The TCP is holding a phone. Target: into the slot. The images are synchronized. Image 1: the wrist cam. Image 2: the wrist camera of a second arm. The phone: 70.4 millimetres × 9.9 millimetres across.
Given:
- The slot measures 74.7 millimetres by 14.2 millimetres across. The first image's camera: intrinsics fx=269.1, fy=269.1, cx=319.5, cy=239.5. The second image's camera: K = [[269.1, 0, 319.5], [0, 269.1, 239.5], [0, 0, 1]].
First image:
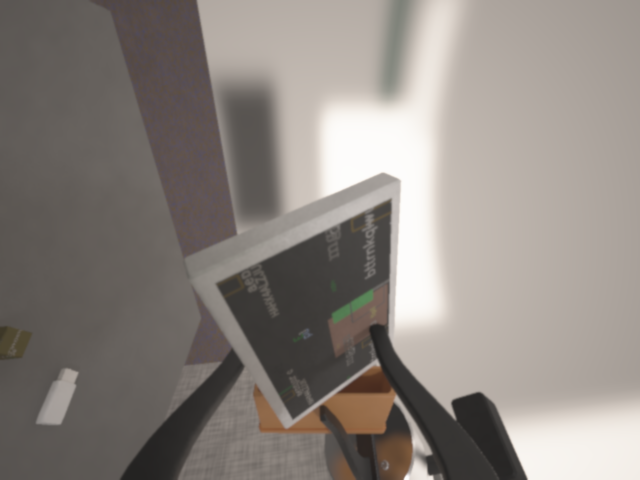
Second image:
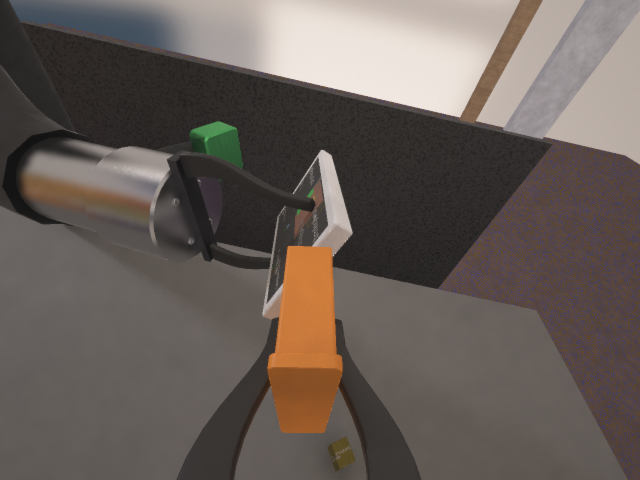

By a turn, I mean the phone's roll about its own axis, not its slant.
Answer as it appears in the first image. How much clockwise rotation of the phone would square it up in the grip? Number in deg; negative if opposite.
31
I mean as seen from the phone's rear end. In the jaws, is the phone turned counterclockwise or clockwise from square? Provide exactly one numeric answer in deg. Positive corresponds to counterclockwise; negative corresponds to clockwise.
31
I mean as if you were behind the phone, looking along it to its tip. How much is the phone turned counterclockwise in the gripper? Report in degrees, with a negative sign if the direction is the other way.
31
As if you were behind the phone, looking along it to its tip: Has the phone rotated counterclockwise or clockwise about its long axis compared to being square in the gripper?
counterclockwise
